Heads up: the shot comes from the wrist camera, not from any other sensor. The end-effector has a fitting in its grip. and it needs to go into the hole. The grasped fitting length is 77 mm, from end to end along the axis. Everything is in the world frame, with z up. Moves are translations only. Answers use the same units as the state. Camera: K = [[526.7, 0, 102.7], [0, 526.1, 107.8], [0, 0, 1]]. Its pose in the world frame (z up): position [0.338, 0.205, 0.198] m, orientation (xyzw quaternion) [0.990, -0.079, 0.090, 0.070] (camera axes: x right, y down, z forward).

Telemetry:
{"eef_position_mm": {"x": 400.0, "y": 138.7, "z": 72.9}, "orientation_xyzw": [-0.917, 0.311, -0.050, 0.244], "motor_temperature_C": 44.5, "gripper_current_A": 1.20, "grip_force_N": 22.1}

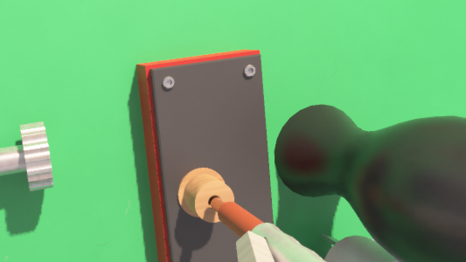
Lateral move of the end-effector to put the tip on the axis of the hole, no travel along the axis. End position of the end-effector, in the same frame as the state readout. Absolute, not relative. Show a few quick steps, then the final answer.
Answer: Now at {"x": 400.0, "y": 138.7, "z": 72.9}
Move by {"x": 0.7, "y": -0.7, "z": 0.0}
x: 400.0 + 0.7 = 400.7
y: 138.7 - 0.7 = 138.0
z: 72.9 + 0.0 = 72.9
=> {"x": 400.7, "y": 138.0, "z": 72.9}
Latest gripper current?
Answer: 1.20 A
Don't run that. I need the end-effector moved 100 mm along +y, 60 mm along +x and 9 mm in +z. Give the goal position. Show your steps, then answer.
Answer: Now at {"x": 400.0, "y": 138.7, "z": 72.9}
Move by {"x": 60.0, "y": 100.0, "z": 9.0}
x: 400.0 + 60.0 = 460.0
y: 138.7 + 100.0 = 238.7
z: 72.9 + 9.0 = 81.9
=> {"x": 460.0, "y": 238.7, "z": 81.9}
